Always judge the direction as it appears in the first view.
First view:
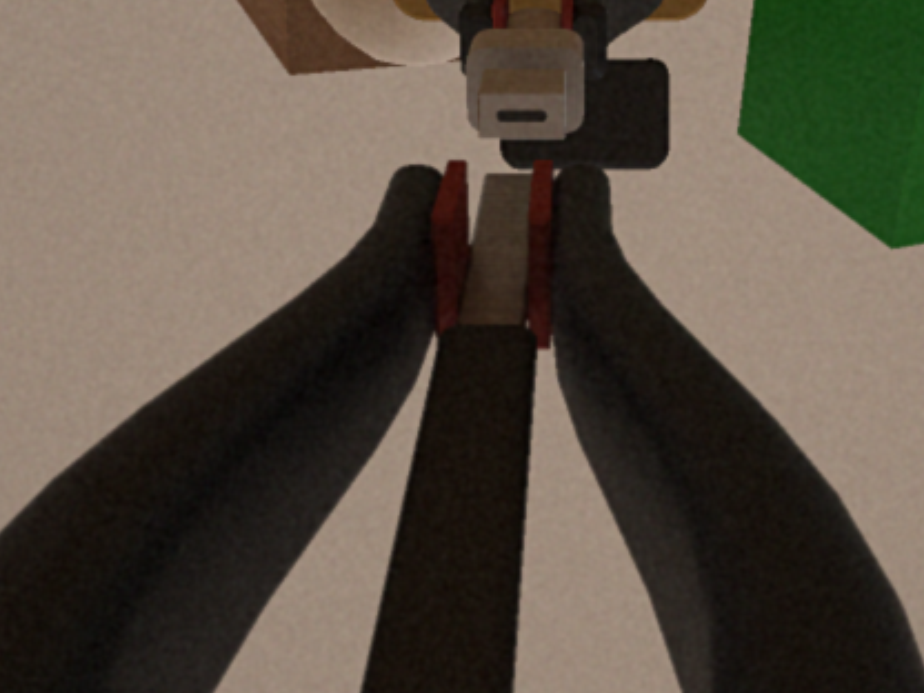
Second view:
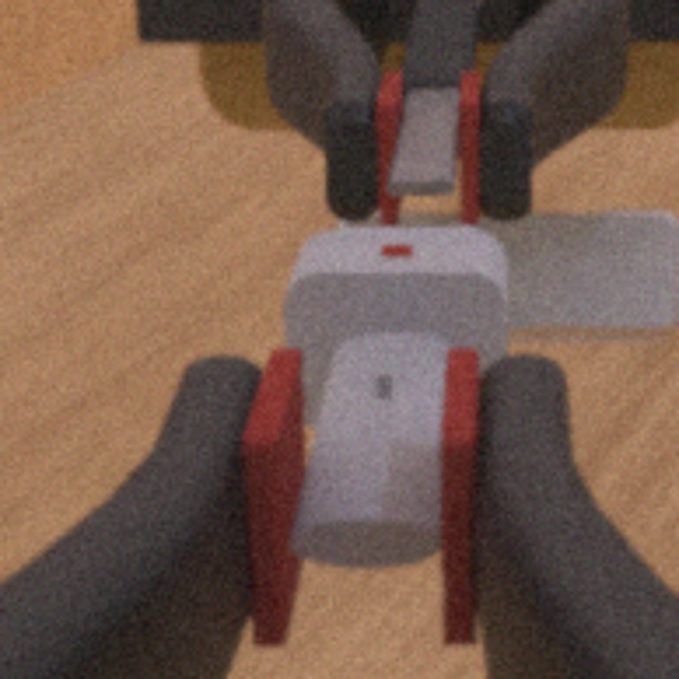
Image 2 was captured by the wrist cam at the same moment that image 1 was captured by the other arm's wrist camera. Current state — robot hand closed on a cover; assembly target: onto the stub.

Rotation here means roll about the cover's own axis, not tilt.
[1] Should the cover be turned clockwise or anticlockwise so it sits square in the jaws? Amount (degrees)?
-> 0 deg
